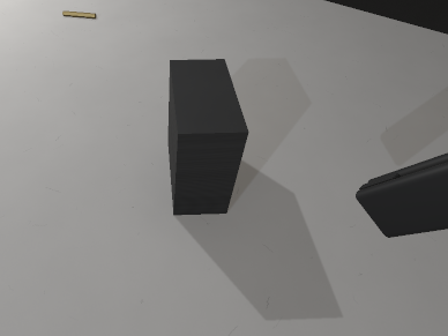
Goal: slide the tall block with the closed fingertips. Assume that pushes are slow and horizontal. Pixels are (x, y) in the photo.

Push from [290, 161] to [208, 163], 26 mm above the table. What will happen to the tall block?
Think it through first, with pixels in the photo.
In the photo, it goes mostly left.
The center of mass is at [198, 138]. Projected to the push's height, it's at [197, 145].
The push's line passes below the center of mass.
Pushing left, below the center of mass, turns it clockwise.
Answer: It slides, and turns clockwise by about 25° (seen from above).
